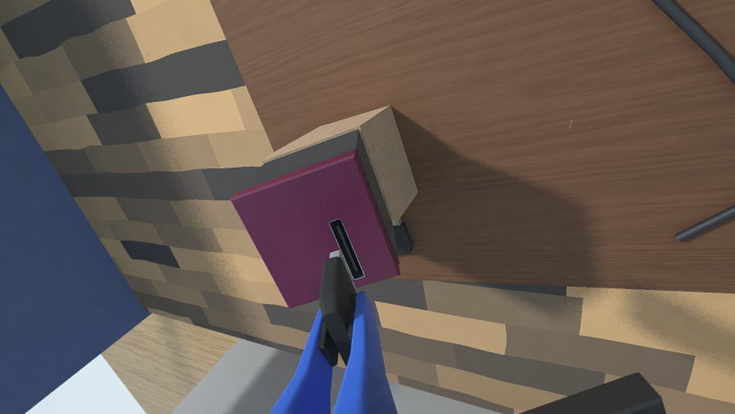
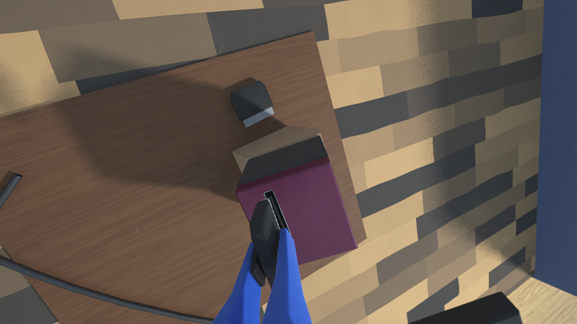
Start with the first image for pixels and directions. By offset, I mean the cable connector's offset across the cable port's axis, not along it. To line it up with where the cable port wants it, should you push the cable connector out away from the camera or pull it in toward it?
Pull in
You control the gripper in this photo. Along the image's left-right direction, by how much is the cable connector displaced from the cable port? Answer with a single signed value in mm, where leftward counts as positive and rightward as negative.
-1.4 mm
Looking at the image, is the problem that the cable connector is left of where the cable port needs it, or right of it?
It's right of it.
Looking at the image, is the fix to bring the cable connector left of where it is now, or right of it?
The fix is to bring it left.
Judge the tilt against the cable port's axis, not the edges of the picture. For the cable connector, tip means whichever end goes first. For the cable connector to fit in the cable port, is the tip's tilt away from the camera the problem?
No
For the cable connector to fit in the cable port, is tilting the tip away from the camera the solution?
Yes
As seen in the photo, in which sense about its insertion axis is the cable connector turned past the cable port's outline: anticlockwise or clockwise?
clockwise
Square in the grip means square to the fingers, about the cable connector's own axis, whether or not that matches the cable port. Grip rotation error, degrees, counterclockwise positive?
-9.6°
